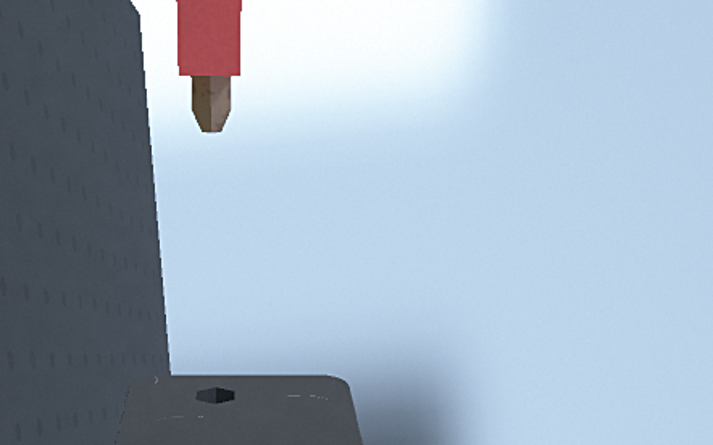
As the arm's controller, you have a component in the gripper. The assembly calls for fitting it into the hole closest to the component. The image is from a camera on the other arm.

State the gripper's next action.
Tilt the component's tail end 5 degrees away from the camera, pivoting on its tip. Then push it straight in.
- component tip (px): (211, 130)
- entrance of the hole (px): (215, 395)
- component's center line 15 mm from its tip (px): (210, 19)
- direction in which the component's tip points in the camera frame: [0.00, 0.85, 0.53]
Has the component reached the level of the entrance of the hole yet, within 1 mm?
no
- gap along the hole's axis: 41.4 mm
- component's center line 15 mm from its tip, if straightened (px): (210, 17)
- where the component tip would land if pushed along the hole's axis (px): (214, 395)
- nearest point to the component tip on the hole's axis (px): (212, 130)
